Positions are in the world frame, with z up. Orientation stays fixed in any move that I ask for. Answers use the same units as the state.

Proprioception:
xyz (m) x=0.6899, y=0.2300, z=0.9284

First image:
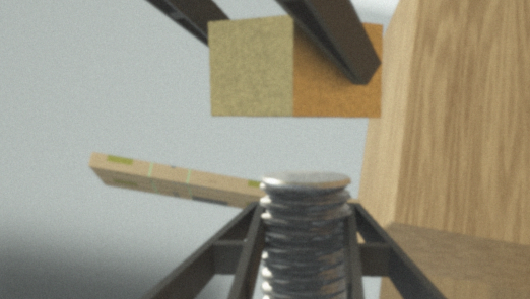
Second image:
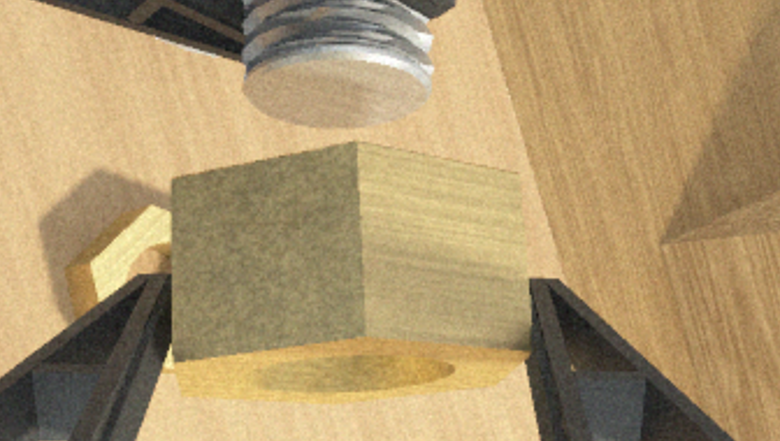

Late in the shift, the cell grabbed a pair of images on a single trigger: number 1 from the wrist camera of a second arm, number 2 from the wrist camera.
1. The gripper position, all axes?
x=0.6899, y=0.2300, z=0.9284
